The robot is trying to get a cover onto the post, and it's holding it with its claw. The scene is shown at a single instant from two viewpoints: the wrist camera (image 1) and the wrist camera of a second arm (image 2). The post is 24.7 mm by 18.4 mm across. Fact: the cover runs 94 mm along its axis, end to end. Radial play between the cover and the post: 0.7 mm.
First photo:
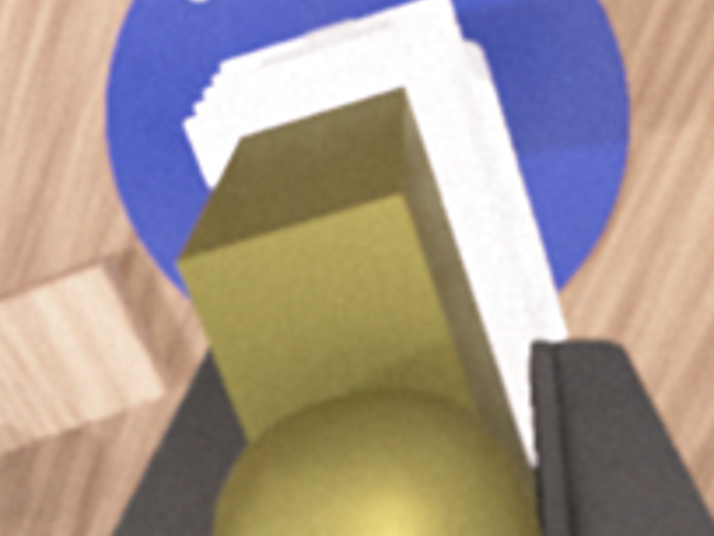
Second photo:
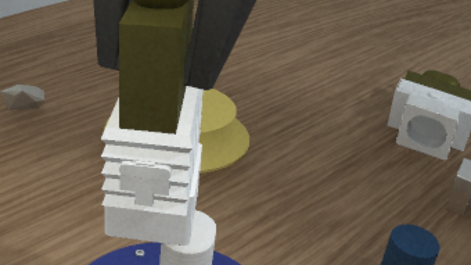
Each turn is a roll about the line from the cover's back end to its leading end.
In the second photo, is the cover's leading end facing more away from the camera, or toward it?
away
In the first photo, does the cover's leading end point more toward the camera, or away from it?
away
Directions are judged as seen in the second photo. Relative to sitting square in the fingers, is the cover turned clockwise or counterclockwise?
counterclockwise
